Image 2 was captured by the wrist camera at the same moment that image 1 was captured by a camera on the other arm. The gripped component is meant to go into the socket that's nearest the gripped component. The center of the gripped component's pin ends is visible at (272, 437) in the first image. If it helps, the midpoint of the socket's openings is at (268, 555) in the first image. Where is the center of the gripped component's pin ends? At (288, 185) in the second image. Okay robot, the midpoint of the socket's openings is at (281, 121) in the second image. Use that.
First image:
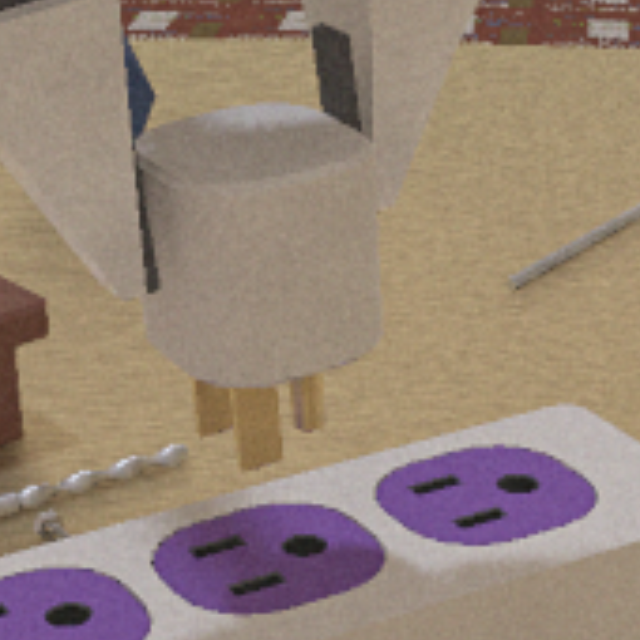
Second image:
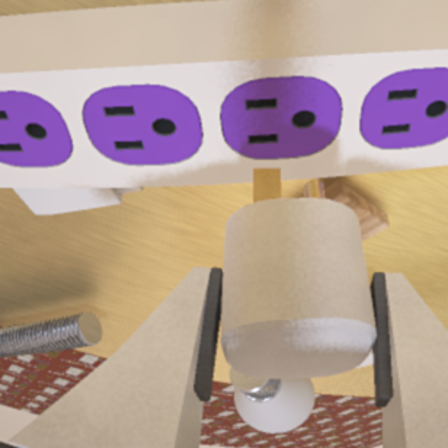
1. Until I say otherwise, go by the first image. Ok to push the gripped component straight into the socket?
Not yet. Swing the gripped component's tail end 3 degrees right, pivoting on its tip. Move the gripped component 1.2 mm left and 2.5 mm away from the camera. Then guide it straight in.
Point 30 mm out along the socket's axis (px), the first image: (260, 364)
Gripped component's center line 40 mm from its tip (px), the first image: (250, 165)
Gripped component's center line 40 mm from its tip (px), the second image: (297, 341)
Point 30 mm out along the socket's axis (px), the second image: (293, 212)
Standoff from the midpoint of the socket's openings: 19.9 mm
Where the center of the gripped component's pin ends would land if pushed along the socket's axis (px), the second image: (281, 128)
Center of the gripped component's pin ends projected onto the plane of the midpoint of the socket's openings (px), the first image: (277, 563)
